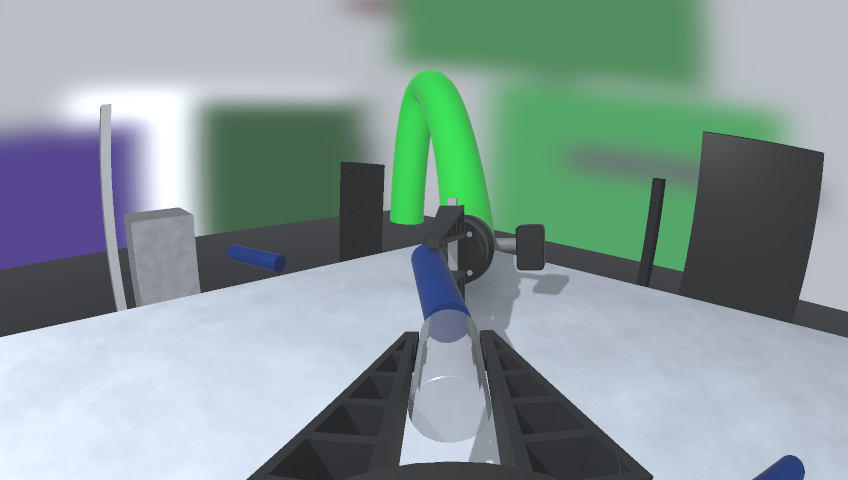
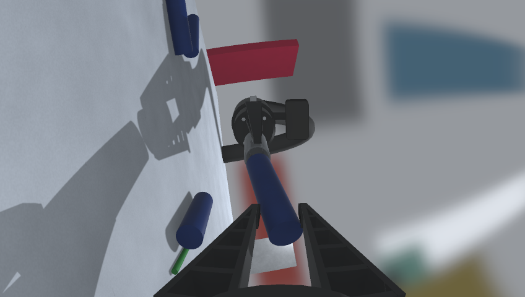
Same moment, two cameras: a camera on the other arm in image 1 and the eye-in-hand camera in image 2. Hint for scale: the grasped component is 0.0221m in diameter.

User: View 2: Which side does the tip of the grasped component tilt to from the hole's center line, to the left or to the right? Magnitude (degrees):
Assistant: 7 deg left

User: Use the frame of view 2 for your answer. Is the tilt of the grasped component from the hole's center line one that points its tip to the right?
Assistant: no

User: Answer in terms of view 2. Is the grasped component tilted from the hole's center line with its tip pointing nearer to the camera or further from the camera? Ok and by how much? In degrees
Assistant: 10 deg nearer
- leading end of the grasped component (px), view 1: [448, 323]
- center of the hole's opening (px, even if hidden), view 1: [449, 336]
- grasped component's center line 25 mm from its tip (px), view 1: [441, 300]
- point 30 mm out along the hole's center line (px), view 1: [448, 313]
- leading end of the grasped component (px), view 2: [258, 164]
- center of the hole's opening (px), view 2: [257, 158]
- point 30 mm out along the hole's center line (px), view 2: [258, 170]
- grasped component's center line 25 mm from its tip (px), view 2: [264, 179]
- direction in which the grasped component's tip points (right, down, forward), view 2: [-0.21, -0.44, 0.87]
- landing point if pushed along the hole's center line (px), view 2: [257, 158]
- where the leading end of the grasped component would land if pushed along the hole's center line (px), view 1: [448, 336]

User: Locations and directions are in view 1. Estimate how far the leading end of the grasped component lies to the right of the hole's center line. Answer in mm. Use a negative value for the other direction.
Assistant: -0.1
